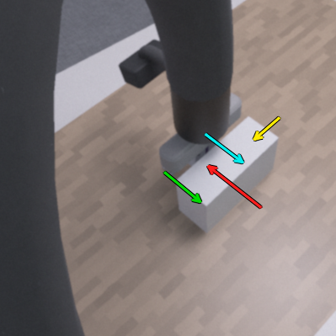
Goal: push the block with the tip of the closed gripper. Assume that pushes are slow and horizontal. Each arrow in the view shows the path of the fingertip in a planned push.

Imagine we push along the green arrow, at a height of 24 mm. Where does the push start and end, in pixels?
From (165, 172) to (200, 201)

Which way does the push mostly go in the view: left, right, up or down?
right

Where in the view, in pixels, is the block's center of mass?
(228, 174)

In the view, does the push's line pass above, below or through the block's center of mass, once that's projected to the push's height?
Below it

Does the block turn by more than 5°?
Yes
